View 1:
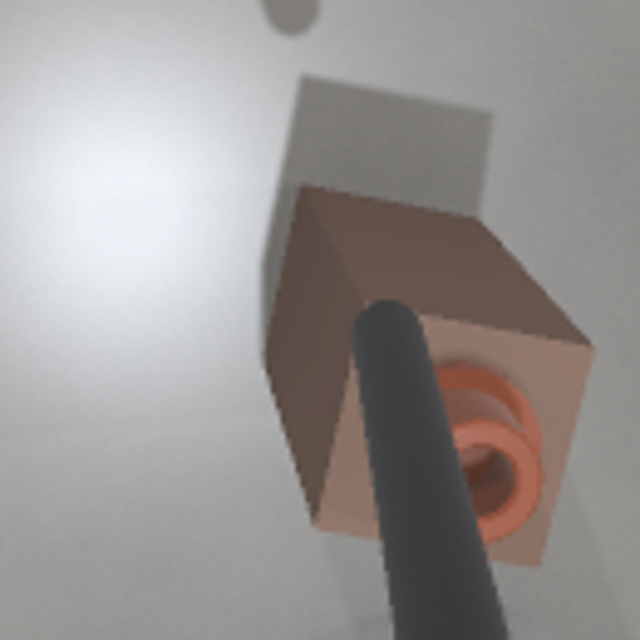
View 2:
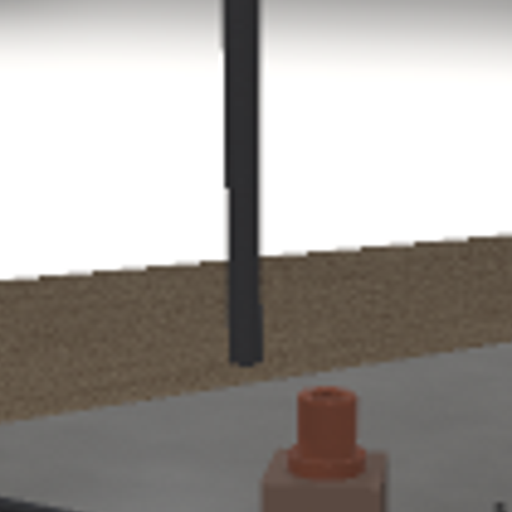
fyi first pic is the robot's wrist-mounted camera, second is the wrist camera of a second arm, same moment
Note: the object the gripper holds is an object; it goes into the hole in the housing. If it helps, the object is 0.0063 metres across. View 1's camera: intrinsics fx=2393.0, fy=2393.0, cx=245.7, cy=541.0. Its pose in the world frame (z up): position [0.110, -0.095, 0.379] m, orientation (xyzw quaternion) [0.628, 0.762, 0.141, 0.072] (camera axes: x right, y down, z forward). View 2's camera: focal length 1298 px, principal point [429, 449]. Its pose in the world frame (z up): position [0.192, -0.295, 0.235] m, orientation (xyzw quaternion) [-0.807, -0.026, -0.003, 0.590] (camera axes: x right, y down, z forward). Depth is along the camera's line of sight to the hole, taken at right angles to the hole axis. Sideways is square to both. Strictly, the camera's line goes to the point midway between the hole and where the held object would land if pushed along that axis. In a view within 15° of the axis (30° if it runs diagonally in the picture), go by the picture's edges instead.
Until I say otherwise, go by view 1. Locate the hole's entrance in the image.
[479, 483]

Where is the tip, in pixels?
[387, 335]

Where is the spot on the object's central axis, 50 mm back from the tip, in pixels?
[421, 498]

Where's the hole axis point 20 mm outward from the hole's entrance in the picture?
[516, 549]

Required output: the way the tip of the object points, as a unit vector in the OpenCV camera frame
[0.01, -0.30, 0.95]

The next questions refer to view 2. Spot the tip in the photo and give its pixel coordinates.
[245, 361]

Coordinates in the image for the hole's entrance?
[327, 394]

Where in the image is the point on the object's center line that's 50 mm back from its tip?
[242, 88]

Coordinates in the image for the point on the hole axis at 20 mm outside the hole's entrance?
[328, 296]

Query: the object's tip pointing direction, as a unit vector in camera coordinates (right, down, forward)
[-0.04, 0.93, 0.38]

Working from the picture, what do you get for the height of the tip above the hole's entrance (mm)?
9 mm

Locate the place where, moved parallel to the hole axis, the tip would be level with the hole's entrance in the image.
[245, 409]

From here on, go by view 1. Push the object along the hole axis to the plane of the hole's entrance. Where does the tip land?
[374, 312]

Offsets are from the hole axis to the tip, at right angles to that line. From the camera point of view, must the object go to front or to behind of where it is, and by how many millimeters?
To behind, 19 mm

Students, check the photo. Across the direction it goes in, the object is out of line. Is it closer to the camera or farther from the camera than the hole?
Closer

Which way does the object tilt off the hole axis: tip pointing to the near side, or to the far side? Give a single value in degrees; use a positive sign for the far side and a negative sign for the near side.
+2.5

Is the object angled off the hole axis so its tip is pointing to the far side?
Yes

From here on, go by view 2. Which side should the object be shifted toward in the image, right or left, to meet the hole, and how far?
Right, 16 mm

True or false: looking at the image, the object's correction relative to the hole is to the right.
True
